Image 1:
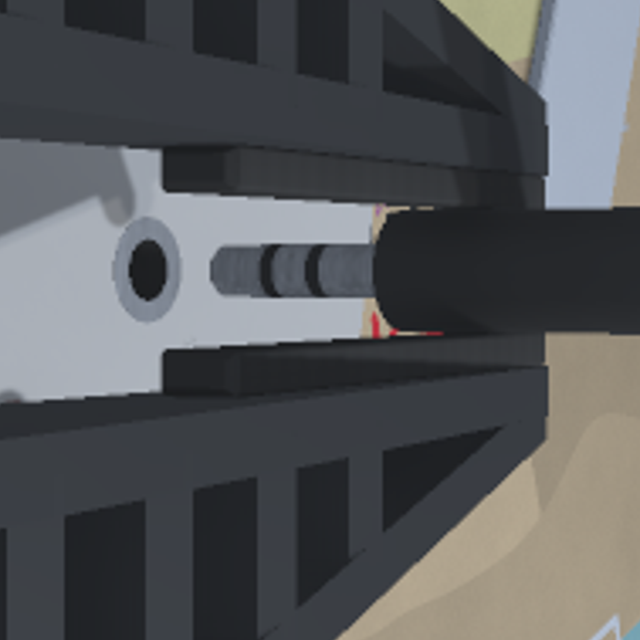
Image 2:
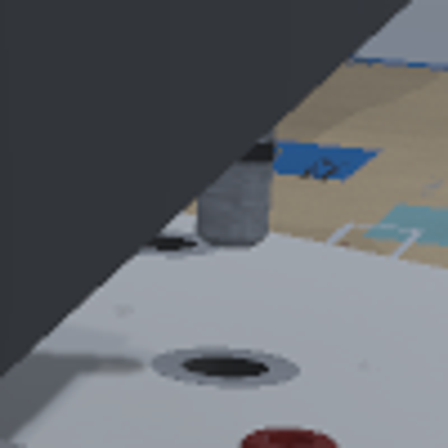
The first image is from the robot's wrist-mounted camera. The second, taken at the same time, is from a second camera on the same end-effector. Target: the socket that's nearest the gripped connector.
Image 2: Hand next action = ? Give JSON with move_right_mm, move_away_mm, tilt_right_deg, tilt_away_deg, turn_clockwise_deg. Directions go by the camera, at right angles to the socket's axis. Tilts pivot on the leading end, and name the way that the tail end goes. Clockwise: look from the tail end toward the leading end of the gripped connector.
{"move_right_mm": 0.2, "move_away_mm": 0.4, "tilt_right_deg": 0, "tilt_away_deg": -1, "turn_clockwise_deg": 0}
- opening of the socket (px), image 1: (148, 270)
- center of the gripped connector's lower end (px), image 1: (220, 270)
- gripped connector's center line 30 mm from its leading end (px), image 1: (631, 270)
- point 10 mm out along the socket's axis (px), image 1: (272, 271)
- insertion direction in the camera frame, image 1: [-0.93, -0.01, 0.35]
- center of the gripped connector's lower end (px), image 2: (230, 243)
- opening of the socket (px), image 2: (225, 367)
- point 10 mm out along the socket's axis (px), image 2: (241, 164)
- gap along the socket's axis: 6.2 mm
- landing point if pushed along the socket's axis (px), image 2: (220, 369)
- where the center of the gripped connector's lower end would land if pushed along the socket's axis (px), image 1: (143, 270)
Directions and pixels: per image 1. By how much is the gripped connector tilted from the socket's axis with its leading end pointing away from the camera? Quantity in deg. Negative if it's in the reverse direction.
-1
